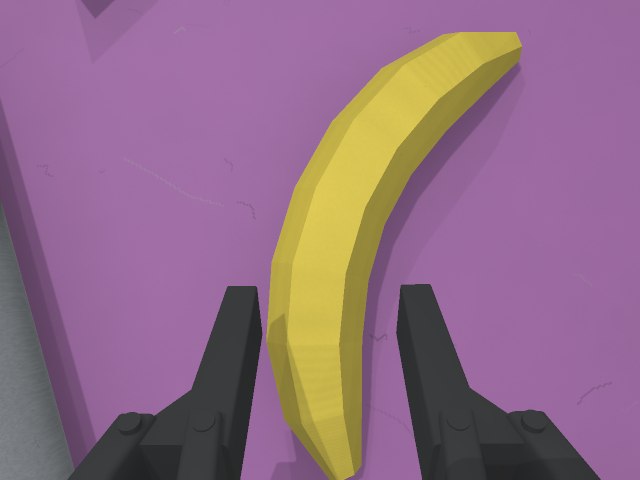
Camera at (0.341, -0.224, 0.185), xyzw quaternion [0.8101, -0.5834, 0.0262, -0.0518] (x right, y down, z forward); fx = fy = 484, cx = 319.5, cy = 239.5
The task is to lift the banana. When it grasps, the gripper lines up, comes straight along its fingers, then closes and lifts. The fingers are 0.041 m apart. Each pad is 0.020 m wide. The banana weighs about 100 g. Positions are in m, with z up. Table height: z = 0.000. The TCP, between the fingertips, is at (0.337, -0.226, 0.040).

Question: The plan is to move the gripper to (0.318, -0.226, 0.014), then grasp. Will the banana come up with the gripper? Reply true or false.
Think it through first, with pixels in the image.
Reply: Open fingertips: (254, 359) and (372, 358)
Their height above the table: 0.014 m
Way in: clear.
The fingers overlap it by 0.021 m from their tips.
Width at the pads: 0.031 m
Once gripped, the pads press on it about 10° from head-on.
Weight: about 100 g
Center of mass: (362, 216)
The pads can hold that.
Answer: true

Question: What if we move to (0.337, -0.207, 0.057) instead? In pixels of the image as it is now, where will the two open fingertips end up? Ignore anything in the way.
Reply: (185, 291) and (340, 289)

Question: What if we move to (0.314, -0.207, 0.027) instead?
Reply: (188, 358) and (316, 357)

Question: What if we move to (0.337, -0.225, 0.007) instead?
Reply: (271, 307) and (384, 306)
